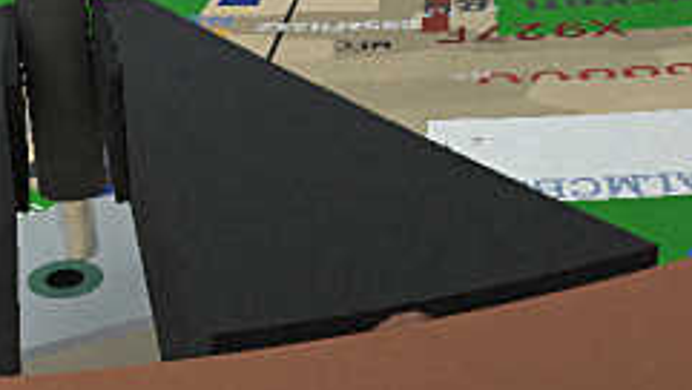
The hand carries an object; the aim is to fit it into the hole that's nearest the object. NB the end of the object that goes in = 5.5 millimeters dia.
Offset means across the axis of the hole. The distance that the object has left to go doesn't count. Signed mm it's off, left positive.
-2.6 mm
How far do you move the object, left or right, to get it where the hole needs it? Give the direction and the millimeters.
2.6 mm left
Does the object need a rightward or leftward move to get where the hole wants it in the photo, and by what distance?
Leftward, 2.6 mm
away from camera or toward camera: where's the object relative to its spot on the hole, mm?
toward camera, 7.2 mm
